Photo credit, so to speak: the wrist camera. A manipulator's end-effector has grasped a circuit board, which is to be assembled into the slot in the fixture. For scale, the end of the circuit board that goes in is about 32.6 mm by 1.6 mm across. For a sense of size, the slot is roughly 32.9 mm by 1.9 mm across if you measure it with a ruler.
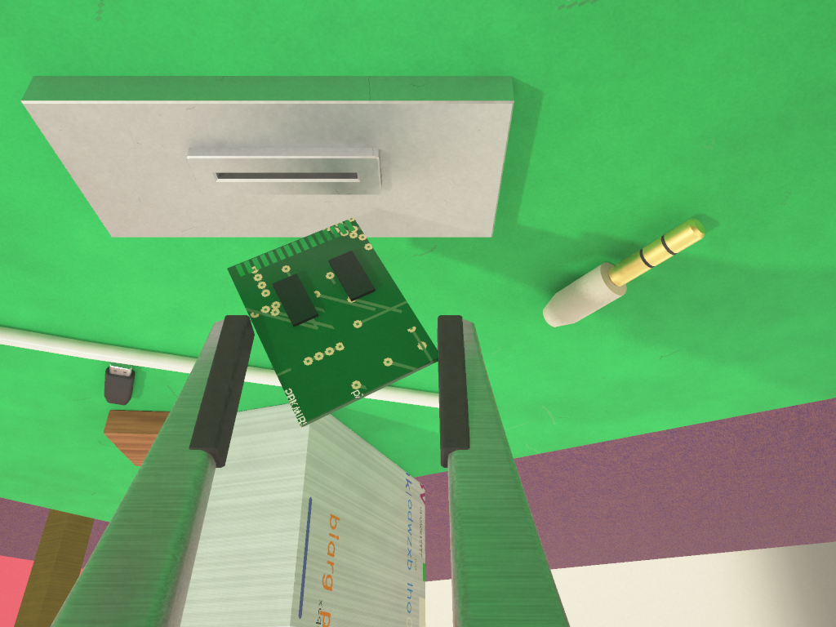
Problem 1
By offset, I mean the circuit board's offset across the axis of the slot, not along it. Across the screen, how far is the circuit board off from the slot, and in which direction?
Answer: 3.4 mm to the right

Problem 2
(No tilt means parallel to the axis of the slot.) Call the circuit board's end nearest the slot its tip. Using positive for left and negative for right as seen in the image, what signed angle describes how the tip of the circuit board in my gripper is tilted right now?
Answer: 27°

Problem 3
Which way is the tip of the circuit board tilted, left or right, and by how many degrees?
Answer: Left, 27 degrees

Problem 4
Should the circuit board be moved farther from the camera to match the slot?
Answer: No

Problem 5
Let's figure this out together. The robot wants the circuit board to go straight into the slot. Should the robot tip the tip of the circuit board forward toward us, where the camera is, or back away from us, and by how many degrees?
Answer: Forward toward us, 8 degrees.

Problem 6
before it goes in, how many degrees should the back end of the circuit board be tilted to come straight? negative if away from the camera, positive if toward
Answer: -8°

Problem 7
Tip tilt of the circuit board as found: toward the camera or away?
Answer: As found, the tip is tilted 8° away from the camera.
